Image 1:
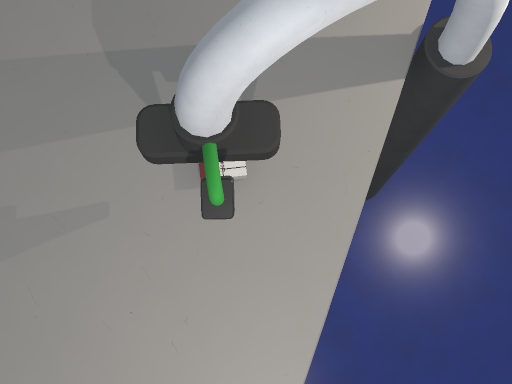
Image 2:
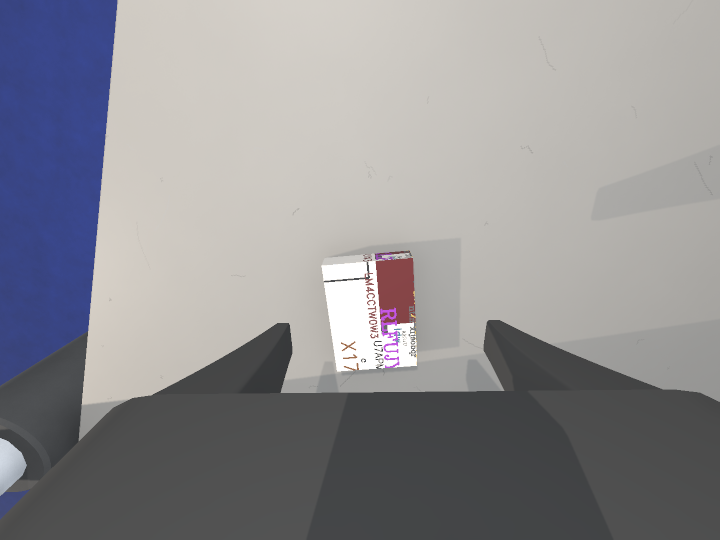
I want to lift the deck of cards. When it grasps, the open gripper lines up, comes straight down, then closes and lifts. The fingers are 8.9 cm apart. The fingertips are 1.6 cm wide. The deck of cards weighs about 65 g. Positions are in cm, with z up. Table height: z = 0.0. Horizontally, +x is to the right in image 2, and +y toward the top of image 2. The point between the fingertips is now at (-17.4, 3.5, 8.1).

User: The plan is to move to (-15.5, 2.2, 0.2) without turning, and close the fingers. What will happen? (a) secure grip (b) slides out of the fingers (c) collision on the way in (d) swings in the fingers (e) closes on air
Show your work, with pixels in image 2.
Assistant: Open fingertips: (342, 293) and (466, 291)
Their height above the table: 0.2 cm
Way in: a finger hits the deck of cards at (340, 293).
Answer: c

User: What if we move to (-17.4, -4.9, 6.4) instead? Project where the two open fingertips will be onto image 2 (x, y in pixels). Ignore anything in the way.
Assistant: (308, 440) and (454, 439)

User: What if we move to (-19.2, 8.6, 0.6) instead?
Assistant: (282, 203) and (422, 200)

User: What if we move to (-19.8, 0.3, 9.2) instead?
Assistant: (239, 408) and (431, 406)

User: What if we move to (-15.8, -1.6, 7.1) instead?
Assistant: (331, 407) and (493, 406)

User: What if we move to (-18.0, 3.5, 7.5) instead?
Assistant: (281, 330) and (467, 327)

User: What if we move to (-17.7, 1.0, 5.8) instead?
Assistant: (297, 353) and (457, 351)

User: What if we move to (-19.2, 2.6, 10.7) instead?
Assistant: (231, 393) and (457, 391)
